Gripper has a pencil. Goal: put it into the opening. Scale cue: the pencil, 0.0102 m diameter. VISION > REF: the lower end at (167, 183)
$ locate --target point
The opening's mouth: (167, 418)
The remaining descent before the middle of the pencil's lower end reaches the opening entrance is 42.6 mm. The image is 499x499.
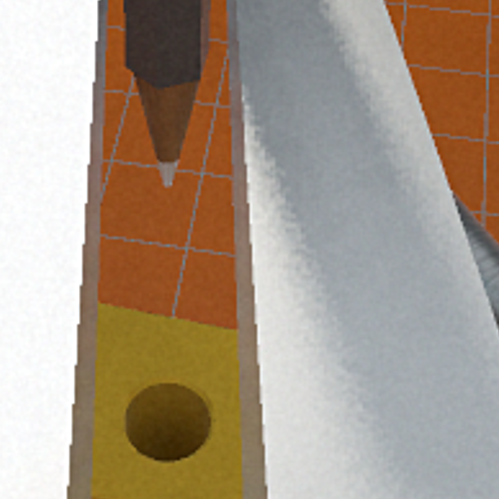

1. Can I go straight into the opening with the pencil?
Not yet. Shift the pencil 5 mm towards the camera. Then guide it straight in.
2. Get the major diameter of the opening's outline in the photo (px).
87
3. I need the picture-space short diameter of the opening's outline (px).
78
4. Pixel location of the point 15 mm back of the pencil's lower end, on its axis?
(167, 100)
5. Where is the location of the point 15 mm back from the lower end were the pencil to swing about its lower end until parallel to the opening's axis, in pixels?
(167, 100)
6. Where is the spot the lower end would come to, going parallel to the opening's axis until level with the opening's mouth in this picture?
(167, 385)
